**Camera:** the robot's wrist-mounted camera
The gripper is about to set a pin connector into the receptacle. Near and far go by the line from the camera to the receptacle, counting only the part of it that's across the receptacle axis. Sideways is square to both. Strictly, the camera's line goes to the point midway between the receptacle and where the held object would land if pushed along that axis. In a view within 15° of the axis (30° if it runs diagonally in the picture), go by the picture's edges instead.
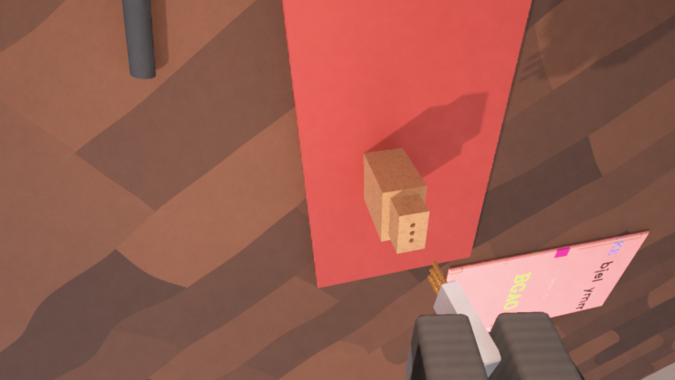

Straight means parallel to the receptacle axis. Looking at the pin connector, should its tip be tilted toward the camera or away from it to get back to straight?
away
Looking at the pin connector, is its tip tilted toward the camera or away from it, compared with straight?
toward
